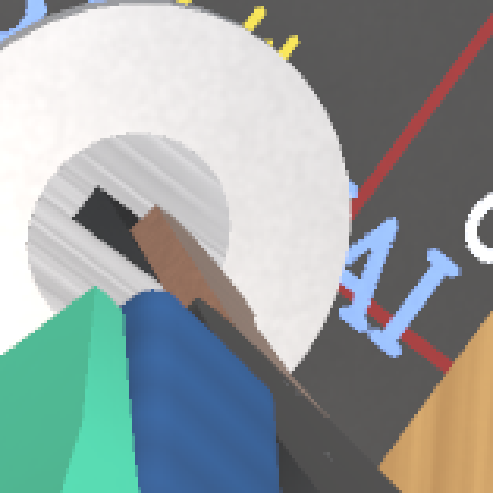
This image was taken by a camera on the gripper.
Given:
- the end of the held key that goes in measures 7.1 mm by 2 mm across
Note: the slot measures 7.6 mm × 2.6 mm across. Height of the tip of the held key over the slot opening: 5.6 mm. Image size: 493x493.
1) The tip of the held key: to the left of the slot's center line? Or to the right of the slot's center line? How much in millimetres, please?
1.3 mm right

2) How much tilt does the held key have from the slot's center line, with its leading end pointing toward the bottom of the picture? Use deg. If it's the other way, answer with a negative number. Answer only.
+1

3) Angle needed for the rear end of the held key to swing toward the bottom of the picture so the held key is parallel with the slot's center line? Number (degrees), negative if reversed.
+1

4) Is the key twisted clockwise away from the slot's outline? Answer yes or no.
Yes

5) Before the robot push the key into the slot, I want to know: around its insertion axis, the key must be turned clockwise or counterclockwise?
Counterclockwise

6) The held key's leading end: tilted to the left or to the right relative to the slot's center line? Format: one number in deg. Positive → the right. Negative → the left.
+1

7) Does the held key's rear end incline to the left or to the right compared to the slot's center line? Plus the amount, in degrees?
1 deg left

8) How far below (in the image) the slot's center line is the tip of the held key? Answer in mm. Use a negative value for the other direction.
-1.6
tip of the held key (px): [172, 240]
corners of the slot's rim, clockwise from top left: [97, 185], [187, 252], [162, 285], [71, 218]
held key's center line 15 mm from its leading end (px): [238, 342]
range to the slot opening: 10.3 cm
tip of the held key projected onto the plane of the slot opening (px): [150, 208]
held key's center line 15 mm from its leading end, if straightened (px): [245, 346]
